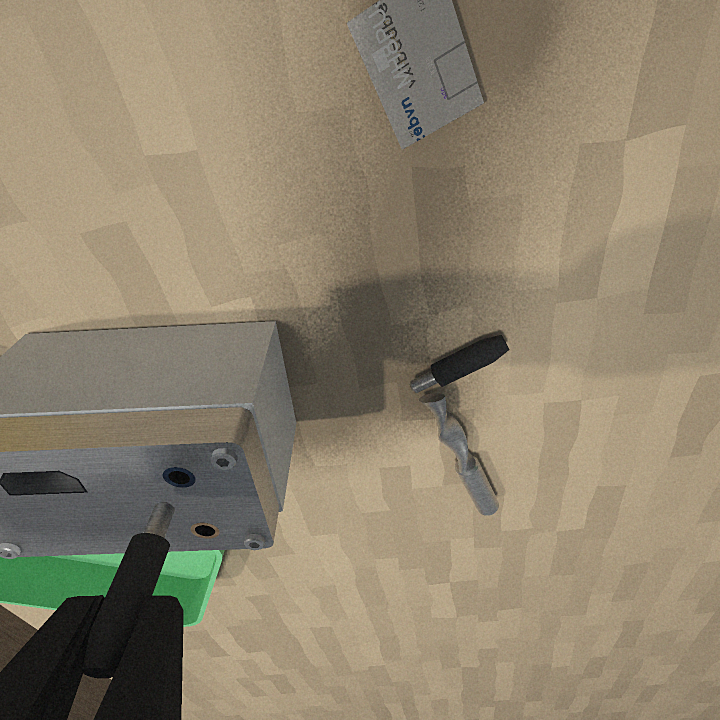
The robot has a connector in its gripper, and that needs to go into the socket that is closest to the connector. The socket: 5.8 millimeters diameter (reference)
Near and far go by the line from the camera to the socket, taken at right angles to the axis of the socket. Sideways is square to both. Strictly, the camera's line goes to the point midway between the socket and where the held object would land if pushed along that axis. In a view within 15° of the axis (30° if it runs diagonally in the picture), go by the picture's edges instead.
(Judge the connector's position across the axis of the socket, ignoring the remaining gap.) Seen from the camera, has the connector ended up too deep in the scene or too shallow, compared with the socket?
Too deep
